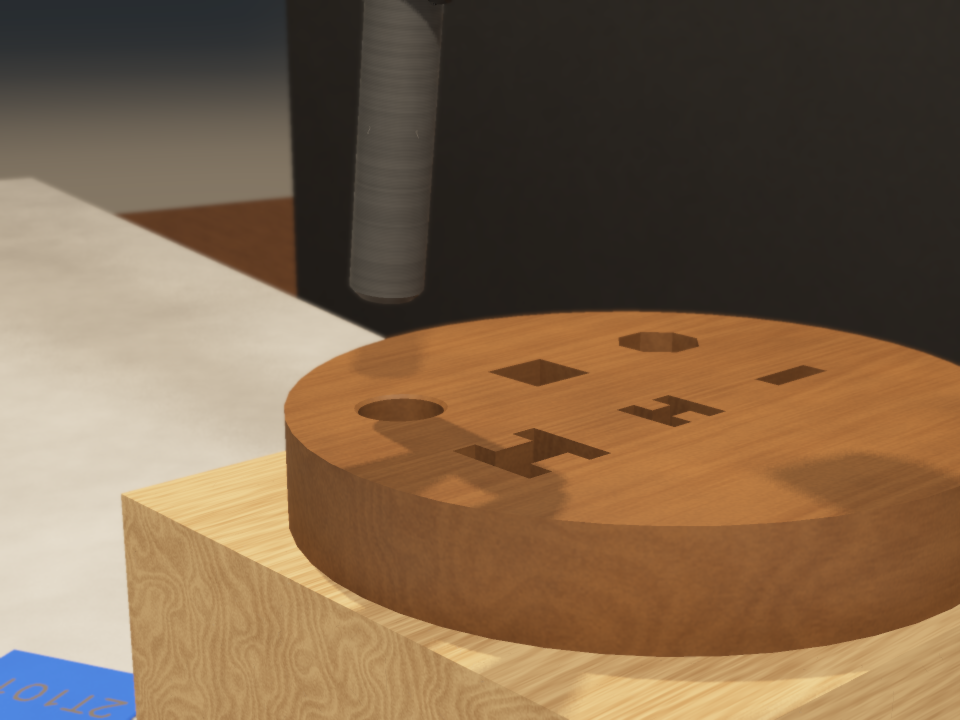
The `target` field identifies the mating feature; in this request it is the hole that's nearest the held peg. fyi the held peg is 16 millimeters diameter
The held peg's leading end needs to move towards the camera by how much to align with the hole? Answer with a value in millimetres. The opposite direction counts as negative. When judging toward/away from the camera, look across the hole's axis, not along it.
-3.4
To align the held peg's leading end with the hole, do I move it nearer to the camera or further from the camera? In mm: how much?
3.4 mm further
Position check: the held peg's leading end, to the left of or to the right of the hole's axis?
Left
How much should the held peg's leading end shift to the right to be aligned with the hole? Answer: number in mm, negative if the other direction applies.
2.7
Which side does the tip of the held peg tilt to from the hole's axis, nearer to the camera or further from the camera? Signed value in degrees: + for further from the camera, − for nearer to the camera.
5
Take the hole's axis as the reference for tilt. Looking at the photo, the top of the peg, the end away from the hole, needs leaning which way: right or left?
left
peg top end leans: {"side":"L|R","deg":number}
{"side":"R","deg":5}
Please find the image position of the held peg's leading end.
(386, 295)
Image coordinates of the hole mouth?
(400, 407)
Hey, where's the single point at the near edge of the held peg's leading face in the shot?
(386, 304)
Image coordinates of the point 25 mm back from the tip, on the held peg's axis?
(393, 181)
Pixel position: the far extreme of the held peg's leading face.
(386, 286)
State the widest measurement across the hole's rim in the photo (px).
86
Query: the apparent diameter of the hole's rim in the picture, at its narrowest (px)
25
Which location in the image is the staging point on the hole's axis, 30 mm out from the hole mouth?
(398, 274)
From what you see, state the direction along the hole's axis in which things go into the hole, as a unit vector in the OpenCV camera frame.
[0.01, 0.96, 0.26]
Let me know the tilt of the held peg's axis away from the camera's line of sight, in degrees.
72
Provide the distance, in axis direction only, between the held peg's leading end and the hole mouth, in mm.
26.2
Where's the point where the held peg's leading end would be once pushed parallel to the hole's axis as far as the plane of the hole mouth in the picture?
(388, 412)
